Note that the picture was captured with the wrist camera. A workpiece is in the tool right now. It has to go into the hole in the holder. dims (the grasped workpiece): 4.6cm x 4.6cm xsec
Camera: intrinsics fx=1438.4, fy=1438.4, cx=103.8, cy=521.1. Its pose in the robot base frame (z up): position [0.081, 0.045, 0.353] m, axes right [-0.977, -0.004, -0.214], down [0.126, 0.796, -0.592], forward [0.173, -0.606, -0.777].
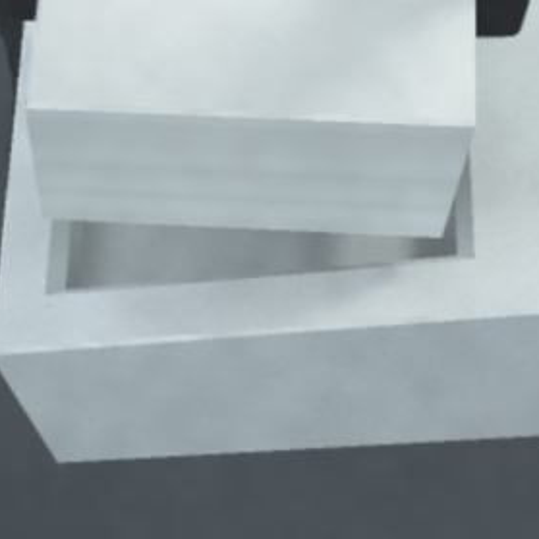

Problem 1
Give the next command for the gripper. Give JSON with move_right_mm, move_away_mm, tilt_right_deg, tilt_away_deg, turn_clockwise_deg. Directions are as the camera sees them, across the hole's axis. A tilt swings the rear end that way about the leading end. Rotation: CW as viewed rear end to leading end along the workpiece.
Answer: {"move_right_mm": -0.4, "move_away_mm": 2.4, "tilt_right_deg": -10, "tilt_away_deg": 5, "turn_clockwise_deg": -2}
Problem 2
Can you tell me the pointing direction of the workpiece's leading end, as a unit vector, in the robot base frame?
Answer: [0.15, -0.28, -0.95]
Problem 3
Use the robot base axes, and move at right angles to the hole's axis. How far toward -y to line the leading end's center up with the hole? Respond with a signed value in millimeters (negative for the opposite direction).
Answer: 2
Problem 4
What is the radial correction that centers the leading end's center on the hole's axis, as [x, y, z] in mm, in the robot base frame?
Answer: [0.6, -2.3, 0.5]
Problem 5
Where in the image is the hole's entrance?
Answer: (255, 104)
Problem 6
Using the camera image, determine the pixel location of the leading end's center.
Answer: (250, 67)
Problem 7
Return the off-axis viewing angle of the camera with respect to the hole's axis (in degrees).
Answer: 40°
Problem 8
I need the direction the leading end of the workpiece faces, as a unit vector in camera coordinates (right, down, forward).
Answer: [0.05, 0.36, 0.93]
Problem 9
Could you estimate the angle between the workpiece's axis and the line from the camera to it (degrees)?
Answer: 38°
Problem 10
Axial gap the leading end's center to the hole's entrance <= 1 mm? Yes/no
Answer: no
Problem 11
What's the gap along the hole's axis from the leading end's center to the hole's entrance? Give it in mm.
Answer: 10 mm
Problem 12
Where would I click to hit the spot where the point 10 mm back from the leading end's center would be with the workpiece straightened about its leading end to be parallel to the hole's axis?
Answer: (237, 8)
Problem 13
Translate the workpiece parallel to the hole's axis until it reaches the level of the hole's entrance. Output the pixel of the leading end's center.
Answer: (261, 118)
